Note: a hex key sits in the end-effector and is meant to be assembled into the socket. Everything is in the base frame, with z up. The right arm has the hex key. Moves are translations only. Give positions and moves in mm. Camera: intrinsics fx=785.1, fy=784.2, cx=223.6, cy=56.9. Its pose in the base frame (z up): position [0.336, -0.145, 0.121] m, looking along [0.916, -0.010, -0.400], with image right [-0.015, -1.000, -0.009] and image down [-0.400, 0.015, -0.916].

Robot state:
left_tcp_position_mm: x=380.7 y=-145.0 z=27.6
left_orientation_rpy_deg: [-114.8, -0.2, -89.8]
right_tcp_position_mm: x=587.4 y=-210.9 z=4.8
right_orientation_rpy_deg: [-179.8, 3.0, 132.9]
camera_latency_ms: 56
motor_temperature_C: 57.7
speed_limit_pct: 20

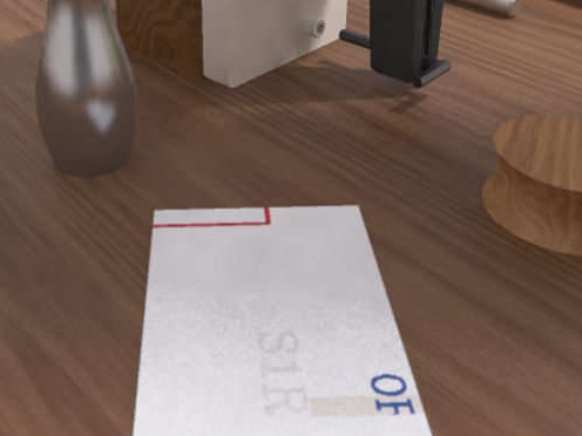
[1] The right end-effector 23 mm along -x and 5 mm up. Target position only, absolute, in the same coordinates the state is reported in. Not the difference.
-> x=564.4 y=-210.9 z=9.8
